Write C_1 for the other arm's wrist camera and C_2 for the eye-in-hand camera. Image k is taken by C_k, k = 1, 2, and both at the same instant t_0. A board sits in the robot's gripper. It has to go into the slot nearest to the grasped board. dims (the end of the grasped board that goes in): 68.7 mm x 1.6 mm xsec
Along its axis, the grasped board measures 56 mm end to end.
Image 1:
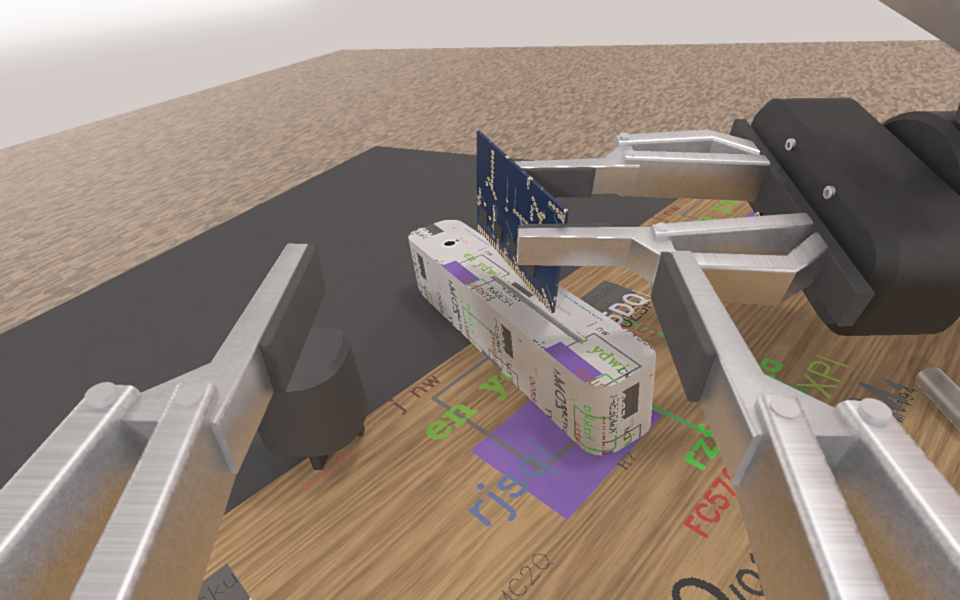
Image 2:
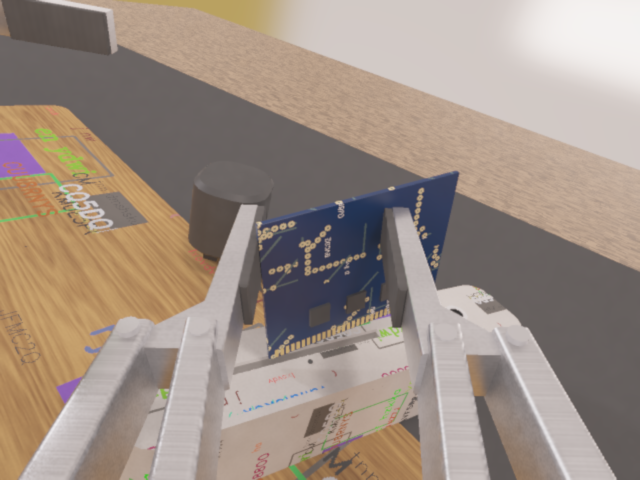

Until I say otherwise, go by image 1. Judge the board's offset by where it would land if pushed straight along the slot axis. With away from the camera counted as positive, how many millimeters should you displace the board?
-17 mm
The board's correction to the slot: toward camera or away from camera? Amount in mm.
Toward camera, 17 mm.
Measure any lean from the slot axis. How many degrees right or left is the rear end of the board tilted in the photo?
6.2° right.
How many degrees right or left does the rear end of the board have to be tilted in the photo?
6.2° left.
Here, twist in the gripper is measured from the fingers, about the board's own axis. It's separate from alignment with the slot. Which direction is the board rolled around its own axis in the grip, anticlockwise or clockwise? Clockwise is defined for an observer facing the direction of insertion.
anticlockwise
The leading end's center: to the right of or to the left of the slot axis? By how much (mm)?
8 mm left
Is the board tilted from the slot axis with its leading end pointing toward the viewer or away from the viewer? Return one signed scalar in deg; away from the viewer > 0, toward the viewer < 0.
12.7
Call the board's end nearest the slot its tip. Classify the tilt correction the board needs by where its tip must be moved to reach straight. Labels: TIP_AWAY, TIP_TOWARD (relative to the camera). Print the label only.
TIP_TOWARD
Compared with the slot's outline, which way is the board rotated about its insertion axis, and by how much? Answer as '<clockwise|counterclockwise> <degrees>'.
clockwise 2.6
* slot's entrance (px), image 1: [532, 304]
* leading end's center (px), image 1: [512, 267]
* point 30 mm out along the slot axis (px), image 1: [528, 247]
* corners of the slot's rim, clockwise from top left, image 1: [489, 275], [494, 273], [583, 338], [577, 341]
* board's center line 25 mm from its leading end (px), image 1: [515, 226]
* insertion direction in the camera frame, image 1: [0.10, 0.84, 0.53]
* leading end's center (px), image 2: [355, 325]
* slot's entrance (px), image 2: [303, 351]
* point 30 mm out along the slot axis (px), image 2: [323, 287]
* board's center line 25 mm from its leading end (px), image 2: [360, 274]
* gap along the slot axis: 11 mm
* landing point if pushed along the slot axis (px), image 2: [348, 346]
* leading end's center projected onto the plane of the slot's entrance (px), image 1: [514, 286]
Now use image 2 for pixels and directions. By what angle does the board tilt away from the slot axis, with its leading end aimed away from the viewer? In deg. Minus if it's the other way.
8.8
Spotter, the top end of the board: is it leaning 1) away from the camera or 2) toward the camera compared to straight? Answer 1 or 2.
2
